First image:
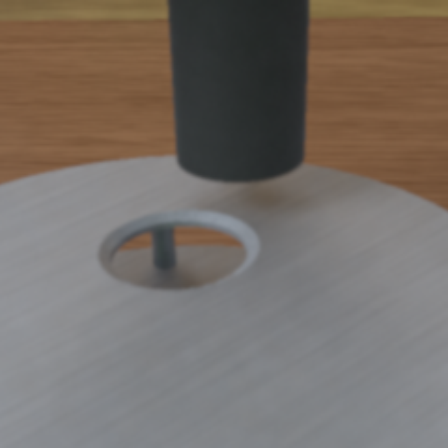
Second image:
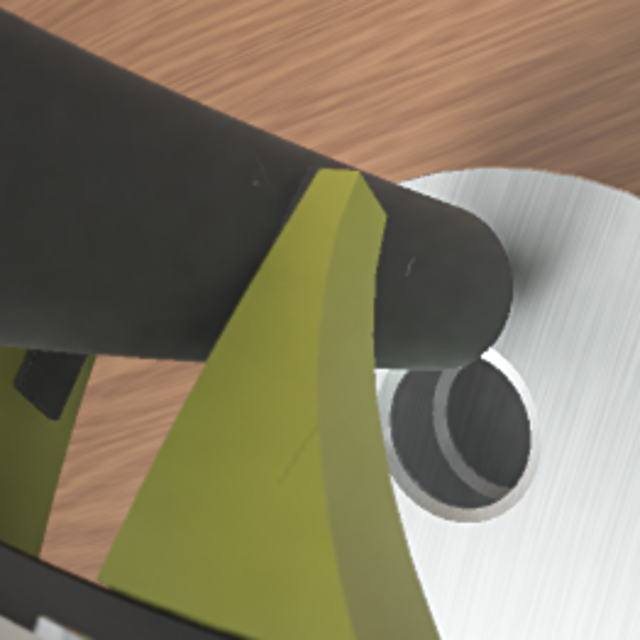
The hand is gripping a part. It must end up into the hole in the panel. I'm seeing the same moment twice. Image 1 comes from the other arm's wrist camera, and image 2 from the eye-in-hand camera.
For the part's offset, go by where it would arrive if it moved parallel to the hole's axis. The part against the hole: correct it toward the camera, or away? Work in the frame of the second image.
away
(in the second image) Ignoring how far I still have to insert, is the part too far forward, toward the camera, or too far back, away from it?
It's too far forward.
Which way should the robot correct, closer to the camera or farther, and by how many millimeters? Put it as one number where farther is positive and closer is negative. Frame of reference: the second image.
+3.8 mm
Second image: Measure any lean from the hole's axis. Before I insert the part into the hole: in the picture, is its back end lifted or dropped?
Lifted
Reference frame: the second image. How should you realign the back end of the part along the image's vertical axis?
Tilt it down
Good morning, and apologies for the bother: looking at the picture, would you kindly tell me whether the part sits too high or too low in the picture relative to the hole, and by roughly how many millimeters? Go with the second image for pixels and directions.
Too high, by 20.8 mm
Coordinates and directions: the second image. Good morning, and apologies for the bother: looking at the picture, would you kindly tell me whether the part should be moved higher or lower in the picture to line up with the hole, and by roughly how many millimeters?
Lower, by 20.8 mm
